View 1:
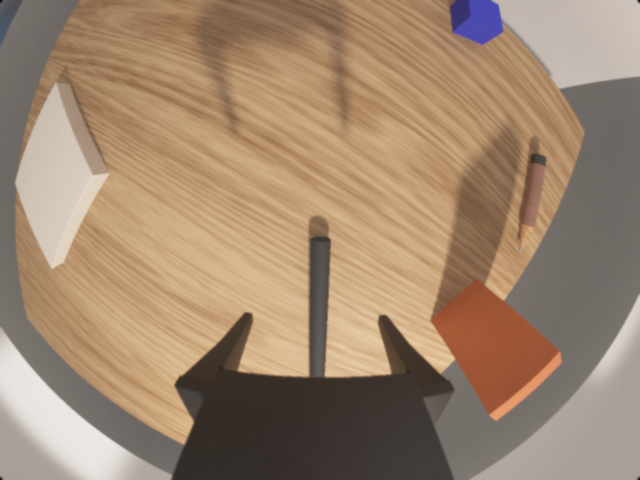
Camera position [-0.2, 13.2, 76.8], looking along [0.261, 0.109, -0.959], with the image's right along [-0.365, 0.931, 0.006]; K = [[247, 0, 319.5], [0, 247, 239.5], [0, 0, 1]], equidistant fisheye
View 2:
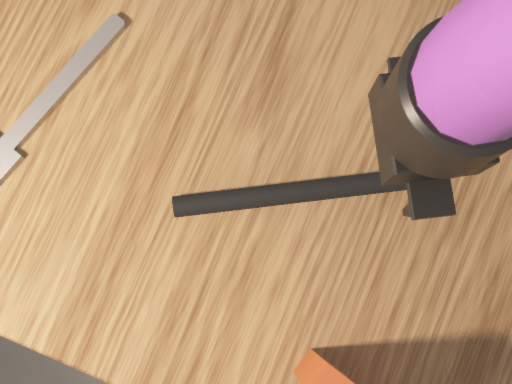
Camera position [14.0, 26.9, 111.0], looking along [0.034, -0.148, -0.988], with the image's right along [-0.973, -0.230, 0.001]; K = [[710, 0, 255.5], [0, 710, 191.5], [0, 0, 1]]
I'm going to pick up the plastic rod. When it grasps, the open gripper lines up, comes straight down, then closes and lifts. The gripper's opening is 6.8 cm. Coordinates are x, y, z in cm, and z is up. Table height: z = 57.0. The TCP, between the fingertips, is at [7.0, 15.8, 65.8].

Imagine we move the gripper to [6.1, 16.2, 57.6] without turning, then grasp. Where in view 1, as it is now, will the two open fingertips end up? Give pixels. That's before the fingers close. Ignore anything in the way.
[283, 254] and [364, 255]

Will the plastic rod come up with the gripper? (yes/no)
yes
